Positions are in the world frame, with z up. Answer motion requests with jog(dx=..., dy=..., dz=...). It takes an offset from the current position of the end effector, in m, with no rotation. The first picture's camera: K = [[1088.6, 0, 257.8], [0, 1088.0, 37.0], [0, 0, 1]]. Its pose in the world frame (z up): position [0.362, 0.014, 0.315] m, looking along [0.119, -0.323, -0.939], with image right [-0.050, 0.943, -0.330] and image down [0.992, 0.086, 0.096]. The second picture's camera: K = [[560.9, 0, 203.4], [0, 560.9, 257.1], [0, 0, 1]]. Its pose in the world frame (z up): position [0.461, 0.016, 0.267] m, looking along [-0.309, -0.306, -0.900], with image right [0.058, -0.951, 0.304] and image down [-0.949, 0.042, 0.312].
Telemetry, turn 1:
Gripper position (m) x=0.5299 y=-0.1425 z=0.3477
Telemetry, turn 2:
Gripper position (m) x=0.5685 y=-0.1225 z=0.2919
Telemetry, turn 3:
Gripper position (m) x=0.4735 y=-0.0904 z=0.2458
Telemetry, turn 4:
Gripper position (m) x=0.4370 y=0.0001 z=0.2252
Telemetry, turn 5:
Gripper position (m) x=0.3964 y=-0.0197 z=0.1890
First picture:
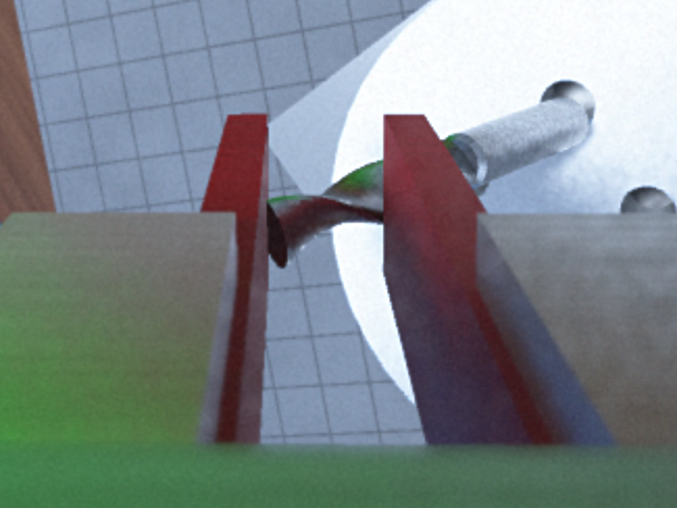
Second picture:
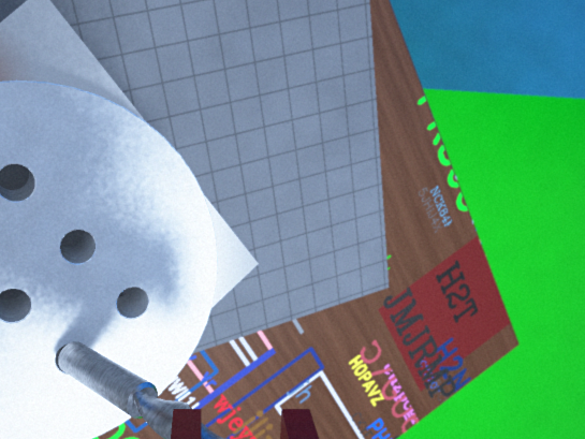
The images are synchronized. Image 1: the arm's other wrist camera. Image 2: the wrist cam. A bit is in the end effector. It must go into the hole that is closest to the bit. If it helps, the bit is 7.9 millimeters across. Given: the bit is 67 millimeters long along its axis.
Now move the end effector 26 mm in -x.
jog(dx=-0.0260, dy=0.0000, dz=0.0000)
